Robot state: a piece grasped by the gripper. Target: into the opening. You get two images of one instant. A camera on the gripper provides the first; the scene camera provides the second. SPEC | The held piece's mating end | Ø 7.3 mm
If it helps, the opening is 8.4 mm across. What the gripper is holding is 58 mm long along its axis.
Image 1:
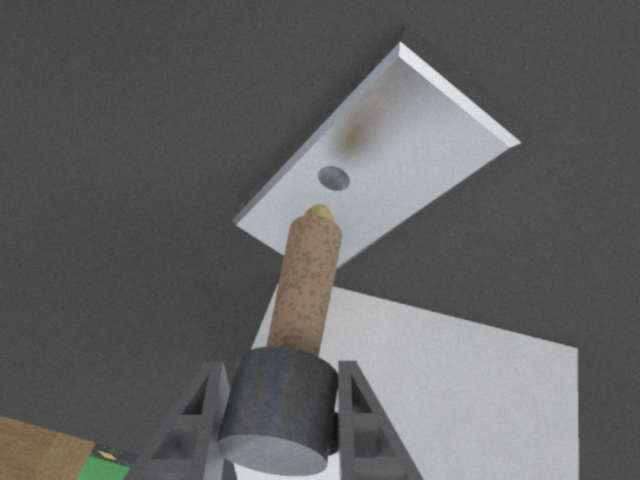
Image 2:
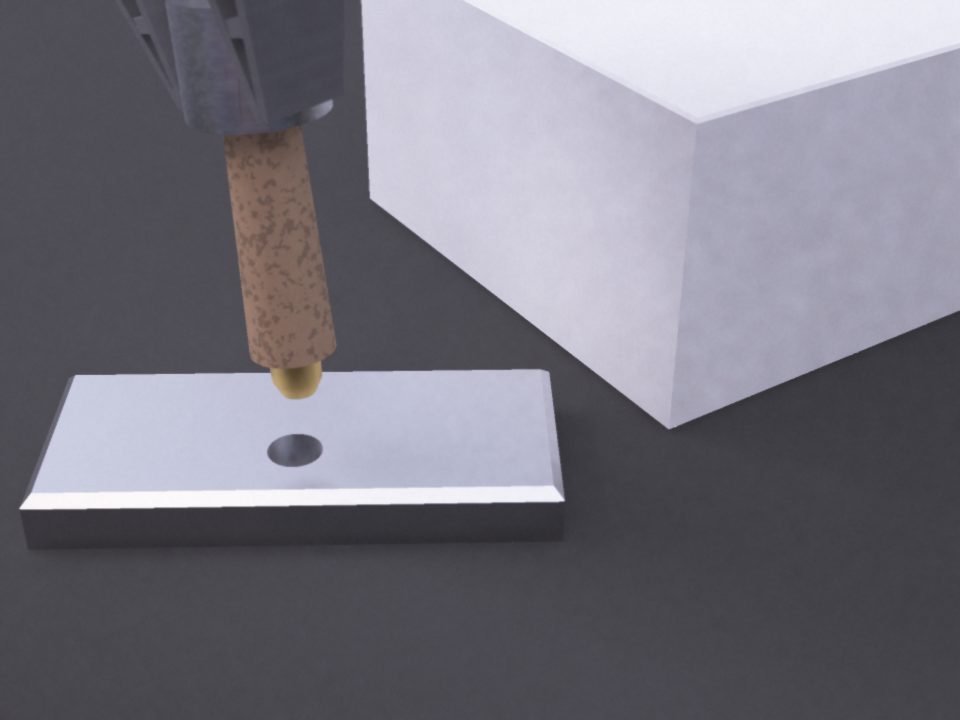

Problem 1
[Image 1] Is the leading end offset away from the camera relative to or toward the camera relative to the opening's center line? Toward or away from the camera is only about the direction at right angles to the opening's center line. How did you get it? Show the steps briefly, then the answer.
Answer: Image 1: leading end at (320, 211), opening at (333, 178)
Image 2: leading end at (299, 391), opening at (295, 450)
Let g be the gap along the axis, d the offset away from image 1's camera, and s the offset to the right in image 1
s ≈ -0.2 mm
In image 1 it looks 8.4 mm out along the axis: 0.71 g + 0.7 d = 8.4
In image 2 it looks 1.3 mm across the axis (right is positive): 0.98 d - 0.21 s = 1.3
Solving: g = 10.6 mm, d = 1.3 mm
Answer: away
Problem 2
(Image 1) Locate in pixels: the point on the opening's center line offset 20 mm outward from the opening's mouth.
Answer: (311, 237)
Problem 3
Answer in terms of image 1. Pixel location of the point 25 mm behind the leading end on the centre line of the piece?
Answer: (303, 297)
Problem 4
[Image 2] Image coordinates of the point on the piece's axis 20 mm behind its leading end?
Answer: (281, 265)
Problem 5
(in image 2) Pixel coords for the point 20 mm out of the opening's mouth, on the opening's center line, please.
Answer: (285, 337)
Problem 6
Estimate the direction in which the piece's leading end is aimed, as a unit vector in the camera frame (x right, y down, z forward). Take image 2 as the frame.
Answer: [0.07, 0.89, 0.45]
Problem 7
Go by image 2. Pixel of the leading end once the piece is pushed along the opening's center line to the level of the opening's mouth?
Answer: (303, 449)
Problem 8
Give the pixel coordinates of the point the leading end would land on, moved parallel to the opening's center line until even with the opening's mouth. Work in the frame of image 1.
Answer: (331, 181)
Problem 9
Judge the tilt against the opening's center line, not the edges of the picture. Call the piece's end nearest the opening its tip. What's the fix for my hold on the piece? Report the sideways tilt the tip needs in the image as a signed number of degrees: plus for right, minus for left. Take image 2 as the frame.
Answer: -3°
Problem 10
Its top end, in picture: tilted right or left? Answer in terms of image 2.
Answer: left
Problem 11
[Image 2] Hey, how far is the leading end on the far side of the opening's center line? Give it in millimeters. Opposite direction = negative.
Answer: 0.1
